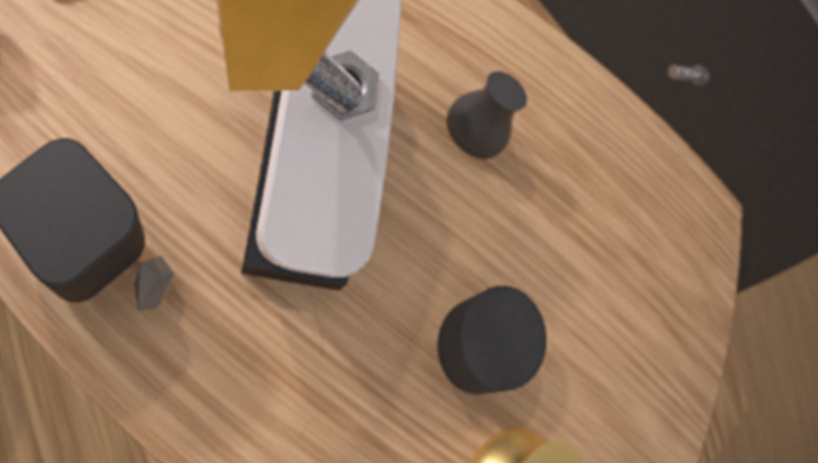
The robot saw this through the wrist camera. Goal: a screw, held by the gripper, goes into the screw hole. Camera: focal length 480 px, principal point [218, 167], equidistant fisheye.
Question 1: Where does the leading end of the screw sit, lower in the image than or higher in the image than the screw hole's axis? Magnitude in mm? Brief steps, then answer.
Tip at [347, 96], screw hole at [346, 83]
Gap along the axis ≈ 4.1 mm
Pushed straight in, it lands at [344, 100]
Its miss has a component of 17.8 px down in the image
Scale that way ≈ 3.19 px/mm
Offset = 17.8 / 3.19 = 5.6 mm
Answer: Lower, 5.6 mm
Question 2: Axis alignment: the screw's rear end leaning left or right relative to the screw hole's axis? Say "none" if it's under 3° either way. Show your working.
Tip at [347, 96]
20 mm back along its center line: [318, 71]
If it were straight, that would be at [364, 72]
The difference has a component of 42.9 px left
At about 3.86 px/mm, that's 42.9 / 3.86 = 11.1 mm
Its rear end leans asin(11.1 / 20) = 34° that way, so its tip points right
Answer: Left
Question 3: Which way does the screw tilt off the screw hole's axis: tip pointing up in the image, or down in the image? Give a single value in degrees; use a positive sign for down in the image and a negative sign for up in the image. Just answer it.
+4
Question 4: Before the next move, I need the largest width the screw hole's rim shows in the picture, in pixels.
34 px
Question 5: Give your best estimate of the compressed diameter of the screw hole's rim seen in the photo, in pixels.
31 px
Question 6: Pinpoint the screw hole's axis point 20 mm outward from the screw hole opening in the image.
[363, 58]
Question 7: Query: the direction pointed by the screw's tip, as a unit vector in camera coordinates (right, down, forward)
[0.58, 0.19, 0.79]
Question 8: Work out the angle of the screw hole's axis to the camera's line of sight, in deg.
23°
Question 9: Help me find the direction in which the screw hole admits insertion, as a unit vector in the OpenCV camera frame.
[0.04, 0.16, 0.99]
